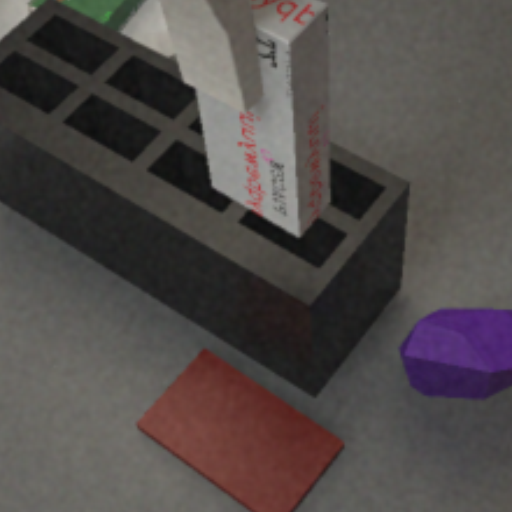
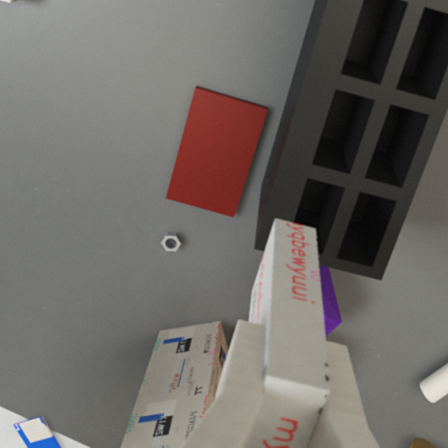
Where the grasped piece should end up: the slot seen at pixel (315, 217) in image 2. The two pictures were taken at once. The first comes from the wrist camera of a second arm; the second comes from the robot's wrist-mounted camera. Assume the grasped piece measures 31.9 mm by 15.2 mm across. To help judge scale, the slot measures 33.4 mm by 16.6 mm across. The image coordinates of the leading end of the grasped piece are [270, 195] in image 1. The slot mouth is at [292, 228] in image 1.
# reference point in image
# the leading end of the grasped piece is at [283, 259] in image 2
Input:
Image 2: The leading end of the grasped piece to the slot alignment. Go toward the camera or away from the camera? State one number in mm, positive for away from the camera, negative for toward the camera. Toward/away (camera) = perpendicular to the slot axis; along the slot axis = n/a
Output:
0.8
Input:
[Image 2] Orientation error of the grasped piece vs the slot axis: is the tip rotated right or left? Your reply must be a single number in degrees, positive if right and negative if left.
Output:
0
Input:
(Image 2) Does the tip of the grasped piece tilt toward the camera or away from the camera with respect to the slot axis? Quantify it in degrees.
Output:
toward, 1 degree
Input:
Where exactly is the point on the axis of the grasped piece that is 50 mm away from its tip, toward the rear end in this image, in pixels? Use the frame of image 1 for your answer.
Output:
[260, 76]
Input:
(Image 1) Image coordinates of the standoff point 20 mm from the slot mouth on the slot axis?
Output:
[289, 190]
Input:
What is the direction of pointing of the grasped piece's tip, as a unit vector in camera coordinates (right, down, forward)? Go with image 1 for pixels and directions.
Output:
[0.04, 0.51, 0.86]
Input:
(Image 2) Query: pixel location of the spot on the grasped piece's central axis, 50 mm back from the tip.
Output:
[281, 356]
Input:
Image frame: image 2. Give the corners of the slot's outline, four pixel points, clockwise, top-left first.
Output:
[307, 177], [345, 187], [322, 254], [285, 245]
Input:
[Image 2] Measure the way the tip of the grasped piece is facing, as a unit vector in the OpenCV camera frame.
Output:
[0.01, -0.32, 0.95]
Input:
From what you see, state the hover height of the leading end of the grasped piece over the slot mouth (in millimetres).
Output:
34.2 mm
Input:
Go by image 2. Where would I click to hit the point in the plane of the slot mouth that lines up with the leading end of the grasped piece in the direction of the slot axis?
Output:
[283, 216]
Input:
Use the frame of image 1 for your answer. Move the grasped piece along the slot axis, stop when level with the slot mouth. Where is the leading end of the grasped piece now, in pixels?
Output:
[277, 260]
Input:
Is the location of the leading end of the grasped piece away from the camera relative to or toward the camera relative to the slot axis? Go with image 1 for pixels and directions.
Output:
toward
